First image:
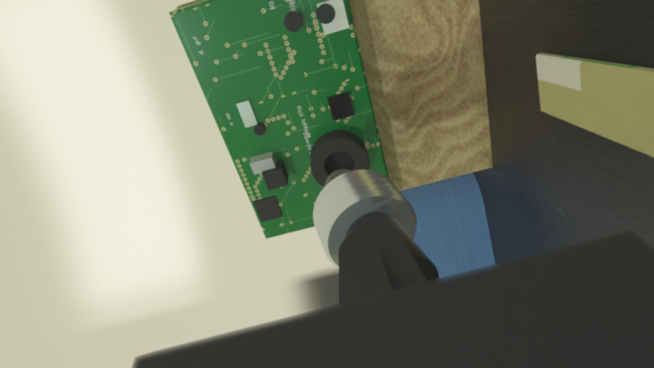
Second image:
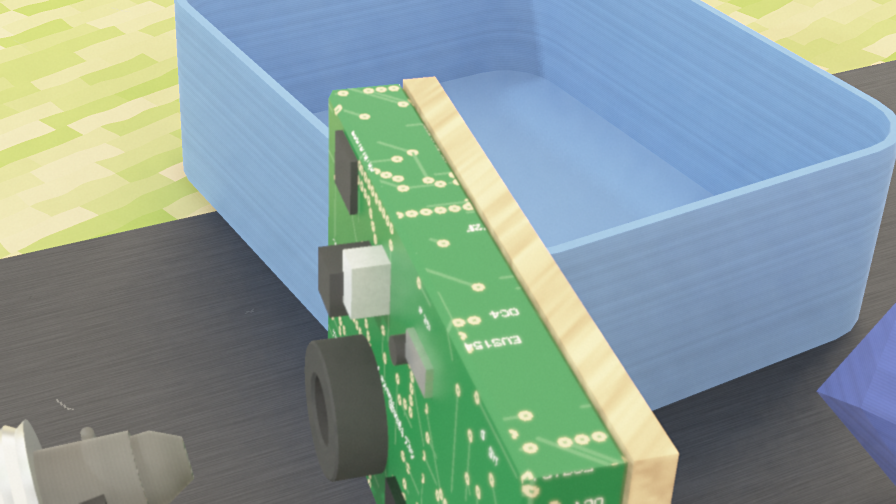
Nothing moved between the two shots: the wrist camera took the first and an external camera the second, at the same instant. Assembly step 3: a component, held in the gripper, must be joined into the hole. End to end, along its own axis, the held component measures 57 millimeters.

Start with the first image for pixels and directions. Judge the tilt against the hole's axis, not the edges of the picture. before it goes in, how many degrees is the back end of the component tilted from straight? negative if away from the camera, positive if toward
+2°

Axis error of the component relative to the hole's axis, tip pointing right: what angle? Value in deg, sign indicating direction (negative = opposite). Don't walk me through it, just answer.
-11

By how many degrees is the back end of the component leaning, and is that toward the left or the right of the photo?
11°, toward the right.

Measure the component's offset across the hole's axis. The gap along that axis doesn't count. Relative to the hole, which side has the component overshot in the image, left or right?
Left

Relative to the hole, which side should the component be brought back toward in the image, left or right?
Right

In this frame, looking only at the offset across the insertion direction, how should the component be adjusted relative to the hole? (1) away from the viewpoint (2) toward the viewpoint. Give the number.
1

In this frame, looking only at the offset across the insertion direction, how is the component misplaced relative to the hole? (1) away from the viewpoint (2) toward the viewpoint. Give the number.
2
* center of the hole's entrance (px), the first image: (340, 166)
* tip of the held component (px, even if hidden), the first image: (338, 179)
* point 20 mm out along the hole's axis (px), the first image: (344, 192)
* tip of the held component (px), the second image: (187, 457)
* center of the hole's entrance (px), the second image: (319, 411)
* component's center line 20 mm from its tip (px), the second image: (60, 497)
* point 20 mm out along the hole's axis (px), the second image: (197, 430)
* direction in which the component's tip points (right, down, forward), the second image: [0.94, -0.28, 0.17]
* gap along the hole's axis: 23 mm
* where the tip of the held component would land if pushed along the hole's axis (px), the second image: (329, 435)
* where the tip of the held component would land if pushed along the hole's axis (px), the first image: (334, 150)
